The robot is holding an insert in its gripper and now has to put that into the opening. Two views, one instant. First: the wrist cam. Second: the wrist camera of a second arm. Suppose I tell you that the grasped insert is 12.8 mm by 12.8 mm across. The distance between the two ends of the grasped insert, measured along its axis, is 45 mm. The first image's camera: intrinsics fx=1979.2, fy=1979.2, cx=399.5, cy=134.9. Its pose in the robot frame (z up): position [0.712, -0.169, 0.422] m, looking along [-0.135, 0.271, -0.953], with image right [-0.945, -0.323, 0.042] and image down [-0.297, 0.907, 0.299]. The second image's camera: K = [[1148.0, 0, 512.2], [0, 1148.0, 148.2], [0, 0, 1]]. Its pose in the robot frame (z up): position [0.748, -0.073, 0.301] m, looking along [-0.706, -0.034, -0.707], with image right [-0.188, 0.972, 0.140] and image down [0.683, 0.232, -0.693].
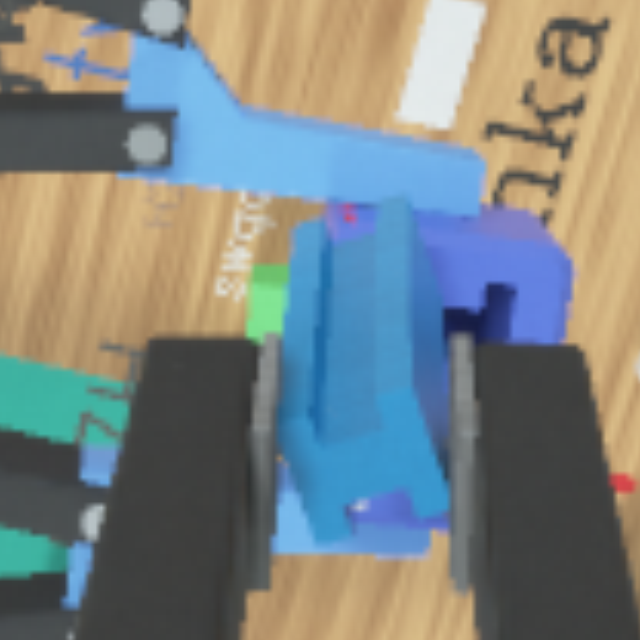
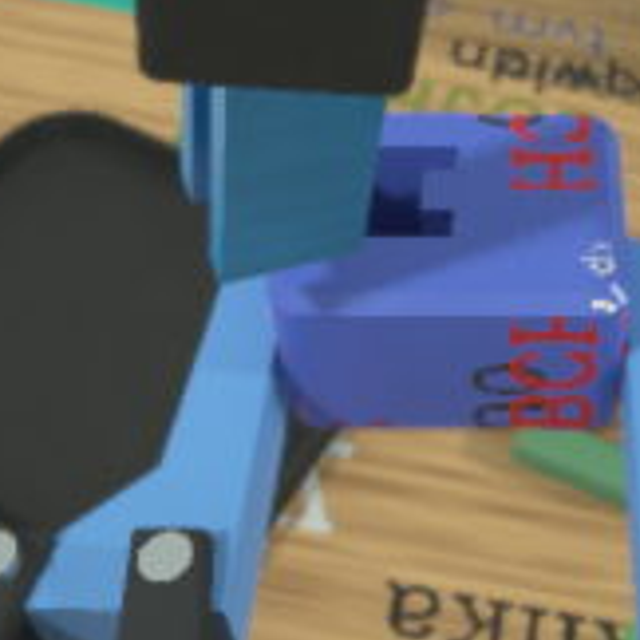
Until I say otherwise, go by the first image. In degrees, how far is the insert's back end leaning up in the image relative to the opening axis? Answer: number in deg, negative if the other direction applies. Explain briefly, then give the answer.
Tip at [368, 260]
30 mm back along its center line: [365, 389]
If it were straight, that would be at [391, 332]
The difference has a component of 58.2 px down in the image
At about 10.21 px/mm, that's 58.2 / 10.21 = 5.7 mm
Its back end leans asin(5.7 / 30) = 11° that way, so its tip points up in the image
Answer: -11

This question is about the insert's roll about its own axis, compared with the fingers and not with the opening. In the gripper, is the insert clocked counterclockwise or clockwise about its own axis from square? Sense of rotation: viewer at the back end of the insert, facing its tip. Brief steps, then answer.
Across its tip, its midline runs from [312, 276] to [424, 244]
Square in the fingers, that would run from [309, 259] to [427, 261]
So it's rolled about 19° counterclockwise
Answer: Counterclockwise

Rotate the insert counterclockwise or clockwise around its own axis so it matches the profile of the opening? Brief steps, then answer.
Across its tip, its midline runs from [312, 276] to [424, 244]
Matched to the opening, that would run from [310, 252] to [426, 268]
So it's rolled about 26° counterclockwise
Answer: Clockwise

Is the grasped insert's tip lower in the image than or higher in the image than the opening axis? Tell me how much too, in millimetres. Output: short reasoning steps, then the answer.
Tip at [368, 260], opening at [452, 334]
Gap along the axis ≈ 8.9 mm
Pushed straight in, it lands at [362, 242]
Its miss has a component of 93.6 px up in the image
Scale that way ≈ 8.51 px/mm
Offset = 93.6 / 8.51 = 11.0 mm
Answer: Higher, 11.0 mm

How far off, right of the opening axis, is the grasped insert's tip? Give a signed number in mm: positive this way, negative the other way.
-10.4

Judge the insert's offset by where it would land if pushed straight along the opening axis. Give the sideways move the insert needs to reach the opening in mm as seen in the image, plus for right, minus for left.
+10.4 mm

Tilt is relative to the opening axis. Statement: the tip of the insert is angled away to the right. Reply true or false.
true

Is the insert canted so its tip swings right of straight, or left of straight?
Right
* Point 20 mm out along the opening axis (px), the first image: [474, 384]
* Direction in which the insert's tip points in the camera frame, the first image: [-0.01, -0.35, 0.94]
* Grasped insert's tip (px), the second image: [271, 213]
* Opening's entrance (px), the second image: [392, 189]
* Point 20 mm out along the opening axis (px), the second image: [376, 38]
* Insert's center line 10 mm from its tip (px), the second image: [276, 140]
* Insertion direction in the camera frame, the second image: [0.00, 0.72, 0.69]
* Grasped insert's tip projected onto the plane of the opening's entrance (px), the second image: [284, 276]

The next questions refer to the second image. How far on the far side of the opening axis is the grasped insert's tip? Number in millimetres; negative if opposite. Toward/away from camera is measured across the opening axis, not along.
-9.3
